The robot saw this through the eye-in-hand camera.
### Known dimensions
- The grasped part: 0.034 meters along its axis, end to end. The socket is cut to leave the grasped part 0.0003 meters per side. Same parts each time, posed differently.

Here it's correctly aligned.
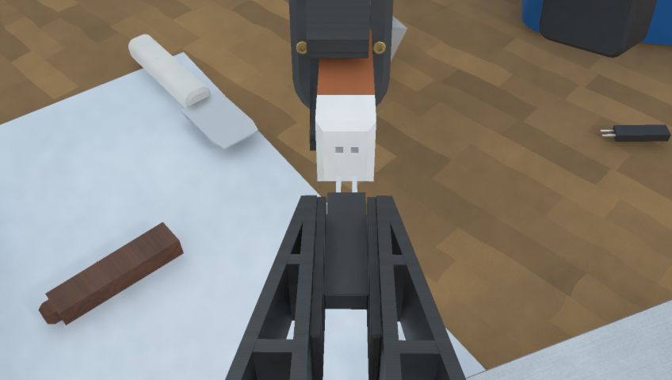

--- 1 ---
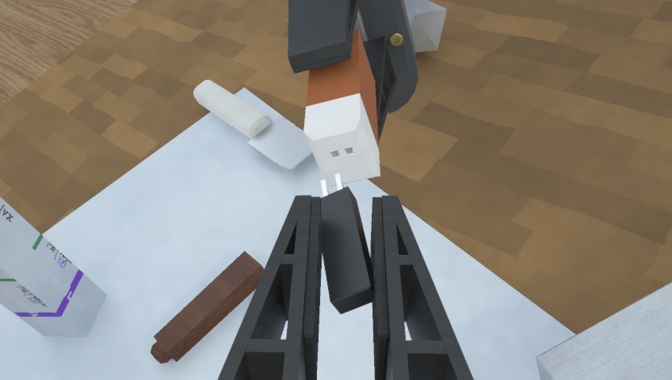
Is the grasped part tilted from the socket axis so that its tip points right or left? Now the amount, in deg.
left, 9 degrees
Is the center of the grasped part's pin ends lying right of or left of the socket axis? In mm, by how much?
left, 2.4 mm
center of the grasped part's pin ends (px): (330, 178)
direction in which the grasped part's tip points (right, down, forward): [-0.14, -0.67, 0.73]

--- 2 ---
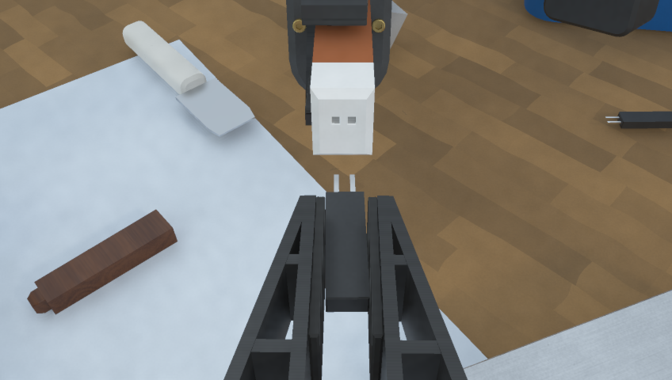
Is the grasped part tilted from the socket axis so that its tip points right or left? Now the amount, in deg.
left, 1 degree
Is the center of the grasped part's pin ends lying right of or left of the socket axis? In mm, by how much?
right, 0.3 mm
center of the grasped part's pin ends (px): (344, 176)
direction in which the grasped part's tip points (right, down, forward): [-0.01, -0.71, 0.71]

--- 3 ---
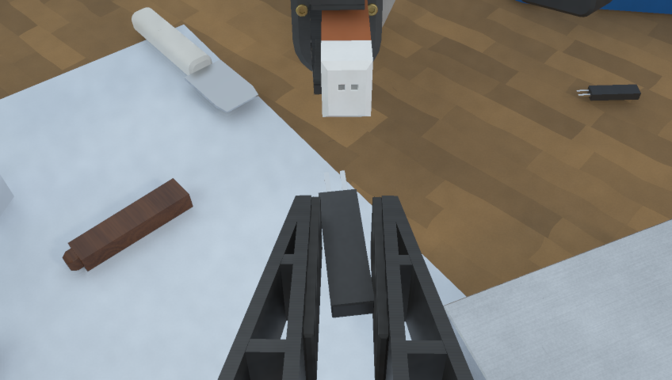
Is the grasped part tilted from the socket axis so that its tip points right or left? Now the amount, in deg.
left, 5 degrees
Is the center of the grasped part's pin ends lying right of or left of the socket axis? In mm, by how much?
left, 3.8 mm
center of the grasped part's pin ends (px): (334, 173)
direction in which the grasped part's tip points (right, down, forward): [-0.10, -0.76, 0.64]

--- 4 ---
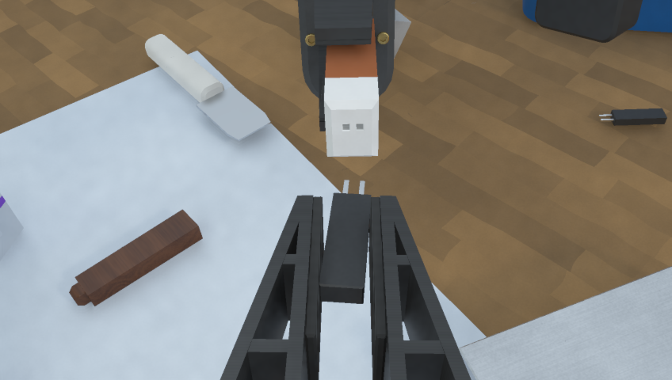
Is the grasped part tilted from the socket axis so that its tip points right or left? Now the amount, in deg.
right, 4 degrees
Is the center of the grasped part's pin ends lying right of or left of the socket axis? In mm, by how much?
right, 0.3 mm
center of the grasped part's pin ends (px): (354, 182)
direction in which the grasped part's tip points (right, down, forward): [0.09, -0.60, 0.79]

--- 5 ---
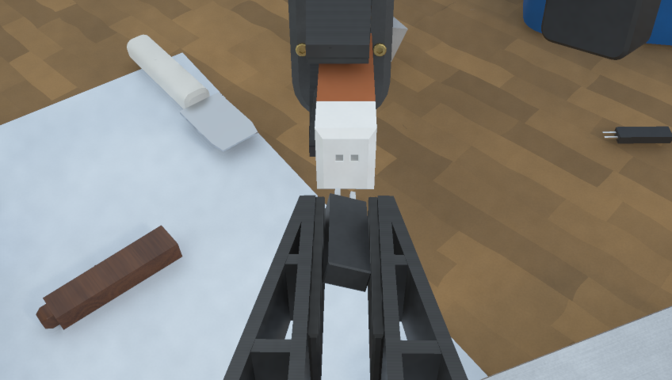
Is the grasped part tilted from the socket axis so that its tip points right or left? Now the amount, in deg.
left, 1 degree
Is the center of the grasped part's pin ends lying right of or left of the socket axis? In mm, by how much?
left, 0.4 mm
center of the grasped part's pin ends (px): (345, 191)
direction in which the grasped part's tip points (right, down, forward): [0.00, -0.44, 0.90]

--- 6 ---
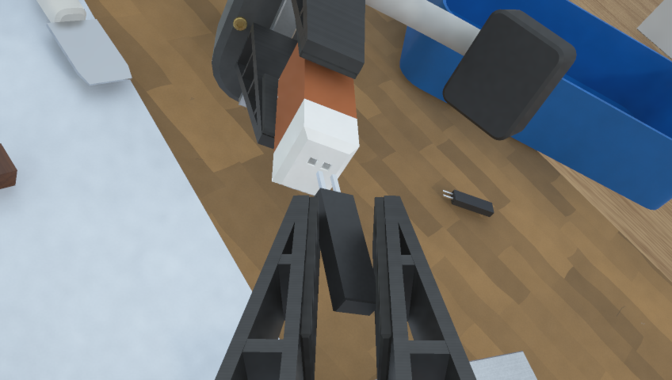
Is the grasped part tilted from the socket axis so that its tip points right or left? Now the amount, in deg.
left, 9 degrees
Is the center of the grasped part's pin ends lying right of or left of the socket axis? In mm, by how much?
right, 1.5 mm
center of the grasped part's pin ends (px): (326, 174)
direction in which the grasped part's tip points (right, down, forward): [-0.18, -0.74, 0.65]

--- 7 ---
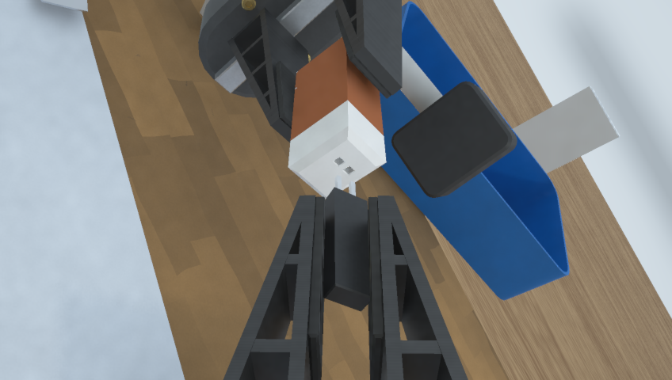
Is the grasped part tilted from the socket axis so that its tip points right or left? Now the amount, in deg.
0 degrees
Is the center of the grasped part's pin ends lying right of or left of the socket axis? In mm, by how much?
right, 0.2 mm
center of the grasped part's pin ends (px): (345, 180)
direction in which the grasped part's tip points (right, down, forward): [-0.01, -0.64, 0.77]
